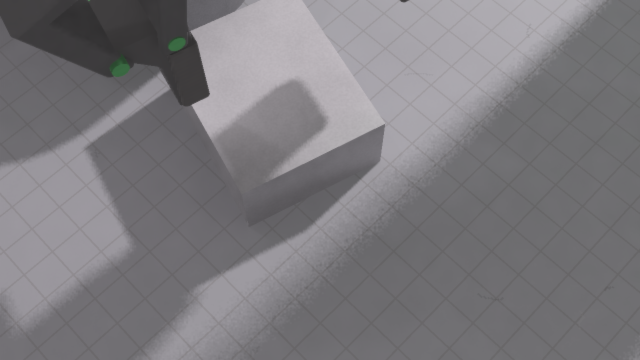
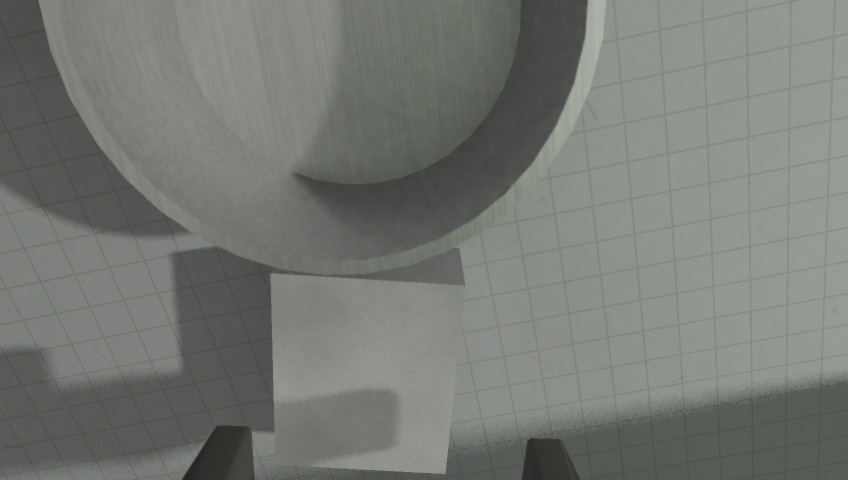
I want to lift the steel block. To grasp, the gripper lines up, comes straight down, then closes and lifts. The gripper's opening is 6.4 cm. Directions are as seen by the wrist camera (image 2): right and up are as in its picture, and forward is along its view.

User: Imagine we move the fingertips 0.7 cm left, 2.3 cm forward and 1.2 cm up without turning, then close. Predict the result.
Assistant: The fingers miss it, and close on air.
